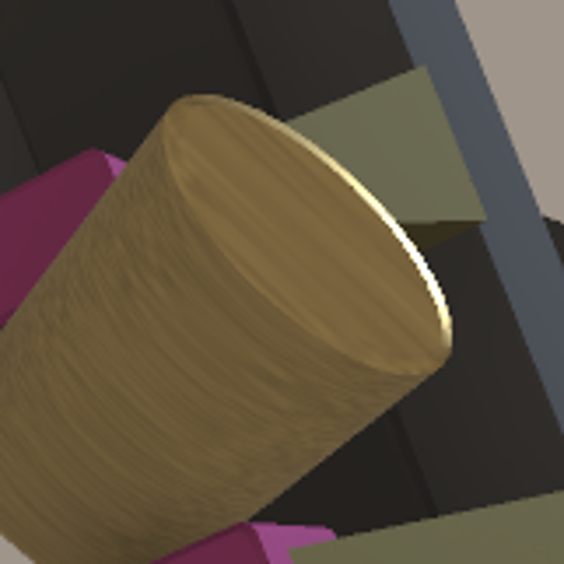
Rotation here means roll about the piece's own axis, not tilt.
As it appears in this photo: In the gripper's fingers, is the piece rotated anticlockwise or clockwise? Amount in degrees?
26° anticlockwise
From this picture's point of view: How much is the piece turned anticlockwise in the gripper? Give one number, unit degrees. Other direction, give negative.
26
